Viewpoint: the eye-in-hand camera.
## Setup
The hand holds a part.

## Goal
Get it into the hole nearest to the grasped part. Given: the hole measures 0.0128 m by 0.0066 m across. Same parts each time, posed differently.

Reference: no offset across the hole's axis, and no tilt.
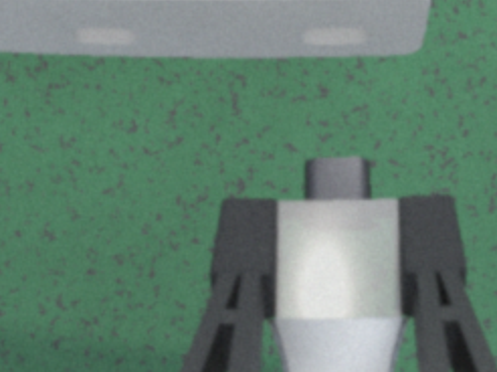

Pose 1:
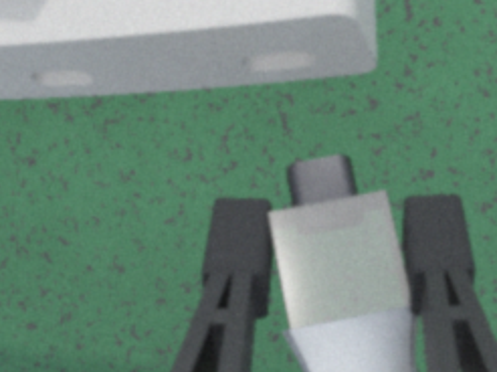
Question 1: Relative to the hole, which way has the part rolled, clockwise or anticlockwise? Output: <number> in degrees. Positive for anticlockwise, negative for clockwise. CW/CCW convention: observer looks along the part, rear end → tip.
-12.8

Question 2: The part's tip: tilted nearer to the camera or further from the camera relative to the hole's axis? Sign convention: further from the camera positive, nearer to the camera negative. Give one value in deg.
-0.5

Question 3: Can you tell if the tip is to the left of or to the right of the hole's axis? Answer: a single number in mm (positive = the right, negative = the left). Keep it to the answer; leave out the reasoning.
6.8

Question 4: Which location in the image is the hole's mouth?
(278, 61)

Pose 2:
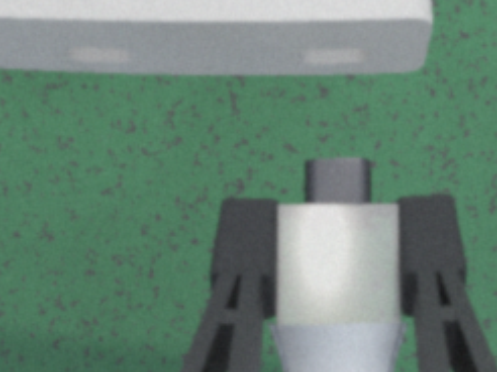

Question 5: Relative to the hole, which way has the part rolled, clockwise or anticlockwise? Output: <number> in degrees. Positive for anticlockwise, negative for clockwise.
0.0

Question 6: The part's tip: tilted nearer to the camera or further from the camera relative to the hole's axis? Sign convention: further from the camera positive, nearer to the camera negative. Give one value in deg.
-3.5

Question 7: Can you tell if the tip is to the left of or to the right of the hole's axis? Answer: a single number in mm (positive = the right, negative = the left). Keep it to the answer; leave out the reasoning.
0.1

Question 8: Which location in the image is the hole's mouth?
(335, 56)

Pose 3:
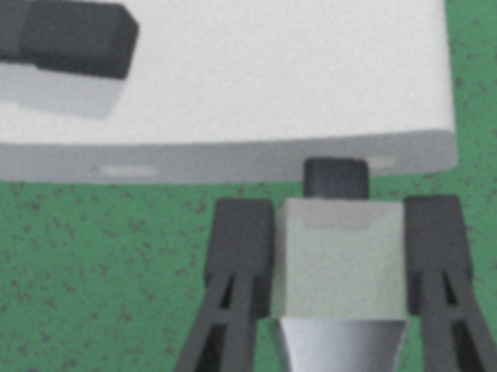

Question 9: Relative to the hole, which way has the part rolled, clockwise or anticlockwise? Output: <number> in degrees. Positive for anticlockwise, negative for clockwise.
-22.1

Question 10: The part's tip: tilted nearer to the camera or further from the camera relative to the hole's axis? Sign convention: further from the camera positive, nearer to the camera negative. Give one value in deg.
0.0

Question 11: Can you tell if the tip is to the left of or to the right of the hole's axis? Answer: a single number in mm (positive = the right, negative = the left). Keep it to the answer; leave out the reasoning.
-4.4

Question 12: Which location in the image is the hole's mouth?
(361, 163)

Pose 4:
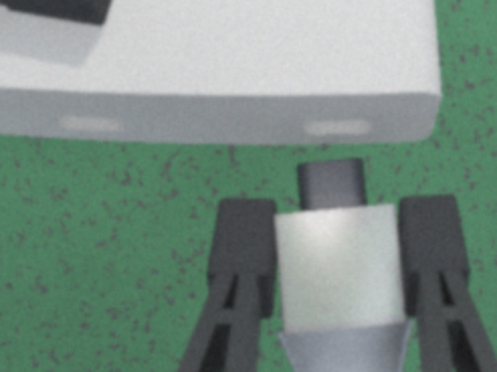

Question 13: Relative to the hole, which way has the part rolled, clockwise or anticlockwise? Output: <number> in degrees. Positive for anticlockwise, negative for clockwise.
0.0

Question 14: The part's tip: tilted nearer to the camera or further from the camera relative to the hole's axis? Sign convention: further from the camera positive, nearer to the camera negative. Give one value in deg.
-10.8

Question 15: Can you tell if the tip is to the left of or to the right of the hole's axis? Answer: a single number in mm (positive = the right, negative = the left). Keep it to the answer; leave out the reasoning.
-1.5

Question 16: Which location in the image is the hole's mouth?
(338, 127)

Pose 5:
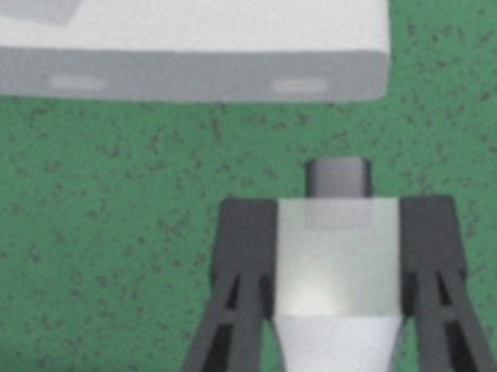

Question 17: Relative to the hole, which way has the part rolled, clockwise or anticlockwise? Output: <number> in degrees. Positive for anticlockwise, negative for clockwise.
0.0

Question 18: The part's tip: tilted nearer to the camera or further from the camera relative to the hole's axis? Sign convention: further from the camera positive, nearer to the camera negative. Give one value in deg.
1.9

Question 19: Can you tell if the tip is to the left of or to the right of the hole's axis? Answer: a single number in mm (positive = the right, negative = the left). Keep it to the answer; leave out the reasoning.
7.0

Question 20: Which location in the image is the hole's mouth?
(299, 85)

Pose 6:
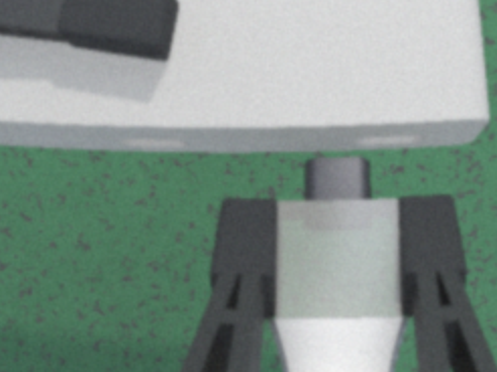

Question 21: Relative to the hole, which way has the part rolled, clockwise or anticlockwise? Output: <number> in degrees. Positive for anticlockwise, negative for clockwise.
0.0

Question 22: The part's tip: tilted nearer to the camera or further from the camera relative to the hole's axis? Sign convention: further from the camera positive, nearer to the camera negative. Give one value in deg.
8.0

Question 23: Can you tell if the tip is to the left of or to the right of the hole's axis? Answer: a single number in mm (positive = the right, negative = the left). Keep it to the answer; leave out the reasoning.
-9.3

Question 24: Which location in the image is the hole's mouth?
(389, 140)

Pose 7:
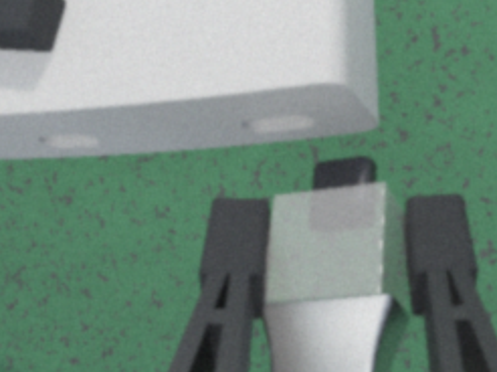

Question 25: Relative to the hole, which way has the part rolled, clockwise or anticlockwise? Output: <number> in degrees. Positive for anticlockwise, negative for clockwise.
1.9

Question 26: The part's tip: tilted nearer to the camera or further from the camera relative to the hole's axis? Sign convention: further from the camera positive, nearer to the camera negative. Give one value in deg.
14.6

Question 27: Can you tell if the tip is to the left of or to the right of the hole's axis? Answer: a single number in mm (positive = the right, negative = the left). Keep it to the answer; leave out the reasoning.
11.6

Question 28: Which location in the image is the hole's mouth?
(277, 124)
